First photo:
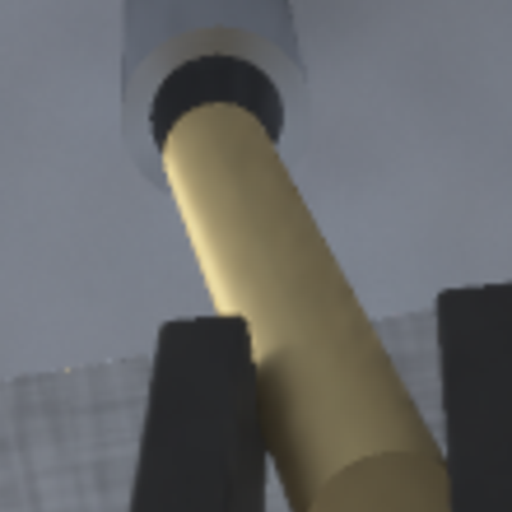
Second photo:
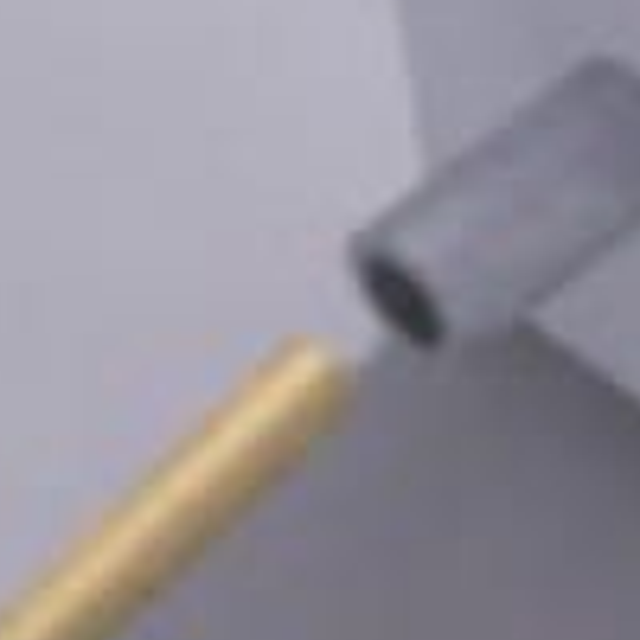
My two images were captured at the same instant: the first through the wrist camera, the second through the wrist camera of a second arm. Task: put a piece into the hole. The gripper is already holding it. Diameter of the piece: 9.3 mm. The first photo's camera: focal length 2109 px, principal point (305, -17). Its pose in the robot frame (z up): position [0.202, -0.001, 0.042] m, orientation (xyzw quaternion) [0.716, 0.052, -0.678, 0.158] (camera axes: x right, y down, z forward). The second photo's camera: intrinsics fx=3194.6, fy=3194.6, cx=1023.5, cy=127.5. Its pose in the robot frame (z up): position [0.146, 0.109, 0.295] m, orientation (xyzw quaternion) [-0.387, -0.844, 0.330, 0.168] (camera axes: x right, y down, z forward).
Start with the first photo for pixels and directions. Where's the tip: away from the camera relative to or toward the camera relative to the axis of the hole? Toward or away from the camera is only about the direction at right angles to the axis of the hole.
Toward
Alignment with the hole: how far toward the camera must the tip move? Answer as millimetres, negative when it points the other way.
-0.8
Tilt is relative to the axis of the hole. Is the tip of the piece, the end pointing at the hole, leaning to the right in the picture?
No
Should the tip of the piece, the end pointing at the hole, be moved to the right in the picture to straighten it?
Yes
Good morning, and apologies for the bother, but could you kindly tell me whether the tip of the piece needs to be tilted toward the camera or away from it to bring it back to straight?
Toward
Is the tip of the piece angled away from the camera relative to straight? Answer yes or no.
yes
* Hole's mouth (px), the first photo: (217, 117)
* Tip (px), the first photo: (217, 155)
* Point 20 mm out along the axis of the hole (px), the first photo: (225, 202)
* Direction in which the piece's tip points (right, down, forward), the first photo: [-0.18, -0.22, 0.96]
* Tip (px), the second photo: (324, 369)
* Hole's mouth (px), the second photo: (403, 302)
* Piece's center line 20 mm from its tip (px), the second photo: (178, 510)
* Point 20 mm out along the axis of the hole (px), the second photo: (251, 419)
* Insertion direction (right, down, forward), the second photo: [0.64, -0.54, 0.54]
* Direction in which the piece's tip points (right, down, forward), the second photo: [0.60, -0.64, 0.48]
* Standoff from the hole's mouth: 11.2 mm
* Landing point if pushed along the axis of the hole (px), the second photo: (409, 305)
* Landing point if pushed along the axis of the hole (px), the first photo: (213, 110)
